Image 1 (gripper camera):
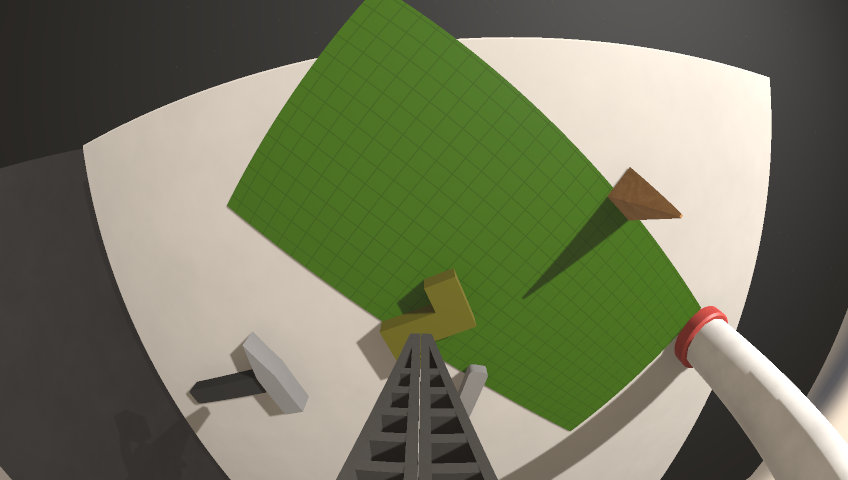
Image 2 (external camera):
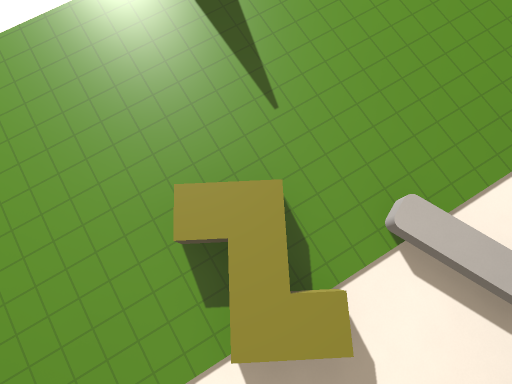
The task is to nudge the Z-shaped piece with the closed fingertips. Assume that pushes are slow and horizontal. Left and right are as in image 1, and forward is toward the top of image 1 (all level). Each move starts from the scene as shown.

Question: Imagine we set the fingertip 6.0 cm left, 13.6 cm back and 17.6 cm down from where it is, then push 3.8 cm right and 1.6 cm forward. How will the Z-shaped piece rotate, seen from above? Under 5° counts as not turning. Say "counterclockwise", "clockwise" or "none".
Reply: none

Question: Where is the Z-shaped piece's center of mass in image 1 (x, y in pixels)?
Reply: (427, 324)

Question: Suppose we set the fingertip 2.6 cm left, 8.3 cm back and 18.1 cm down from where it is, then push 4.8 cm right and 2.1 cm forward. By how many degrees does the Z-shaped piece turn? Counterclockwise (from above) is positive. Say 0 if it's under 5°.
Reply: -24

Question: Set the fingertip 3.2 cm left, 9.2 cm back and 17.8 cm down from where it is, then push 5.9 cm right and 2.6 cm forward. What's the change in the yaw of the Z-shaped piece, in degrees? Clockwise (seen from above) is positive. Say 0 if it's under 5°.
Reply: 25

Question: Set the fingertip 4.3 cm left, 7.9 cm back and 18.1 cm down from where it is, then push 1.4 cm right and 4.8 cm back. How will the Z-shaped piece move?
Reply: It slides, and turns counterclockwise by about 25° (seen from above).

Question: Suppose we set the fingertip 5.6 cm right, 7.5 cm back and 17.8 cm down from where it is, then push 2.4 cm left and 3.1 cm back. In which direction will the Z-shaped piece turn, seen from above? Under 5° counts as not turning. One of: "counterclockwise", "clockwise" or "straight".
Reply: clockwise

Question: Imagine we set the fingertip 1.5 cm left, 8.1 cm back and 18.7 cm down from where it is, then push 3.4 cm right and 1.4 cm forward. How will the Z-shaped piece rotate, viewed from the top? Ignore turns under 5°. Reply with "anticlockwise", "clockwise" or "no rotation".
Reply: clockwise
